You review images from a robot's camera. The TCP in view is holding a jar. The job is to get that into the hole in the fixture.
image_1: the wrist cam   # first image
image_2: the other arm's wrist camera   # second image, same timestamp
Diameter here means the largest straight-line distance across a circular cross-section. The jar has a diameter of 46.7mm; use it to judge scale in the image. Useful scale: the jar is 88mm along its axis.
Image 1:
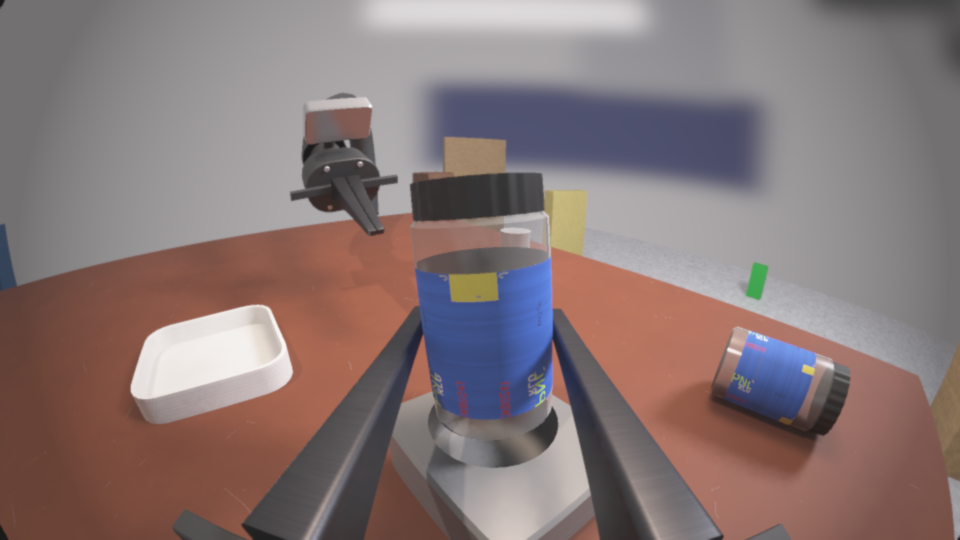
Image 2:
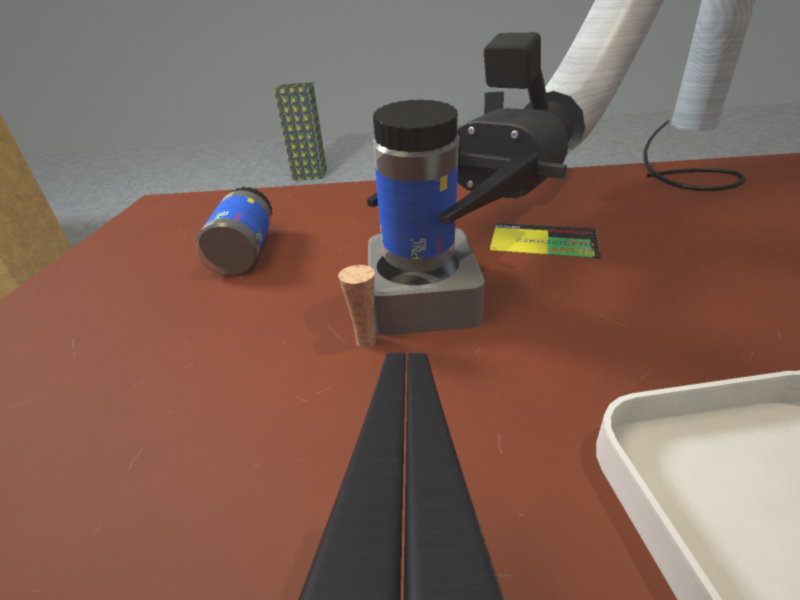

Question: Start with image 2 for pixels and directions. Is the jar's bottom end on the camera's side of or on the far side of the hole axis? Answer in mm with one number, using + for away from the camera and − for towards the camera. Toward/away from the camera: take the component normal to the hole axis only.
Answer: 1.1
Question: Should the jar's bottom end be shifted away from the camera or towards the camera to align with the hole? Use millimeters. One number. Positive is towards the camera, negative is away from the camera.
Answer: 1.1
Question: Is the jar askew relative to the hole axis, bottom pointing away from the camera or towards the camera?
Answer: away
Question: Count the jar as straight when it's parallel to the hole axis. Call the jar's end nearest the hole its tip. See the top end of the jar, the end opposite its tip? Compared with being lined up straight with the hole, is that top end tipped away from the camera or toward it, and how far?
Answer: Toward the camera, 7 degrees.
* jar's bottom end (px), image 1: (493, 406)
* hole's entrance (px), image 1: (493, 418)
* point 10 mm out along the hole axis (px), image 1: (494, 400)
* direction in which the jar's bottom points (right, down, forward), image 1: [0.08, 0.98, 0.21]
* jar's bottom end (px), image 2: (418, 252)
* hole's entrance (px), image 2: (417, 263)
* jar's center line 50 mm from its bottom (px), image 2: (416, 181)
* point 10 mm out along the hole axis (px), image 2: (417, 250)
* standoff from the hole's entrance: 7.9 mm
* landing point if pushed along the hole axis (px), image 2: (418, 262)
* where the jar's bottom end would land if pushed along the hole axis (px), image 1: (493, 420)
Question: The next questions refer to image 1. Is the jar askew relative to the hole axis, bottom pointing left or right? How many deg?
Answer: right, 5 degrees
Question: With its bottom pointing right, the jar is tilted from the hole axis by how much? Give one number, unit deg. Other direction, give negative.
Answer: 5
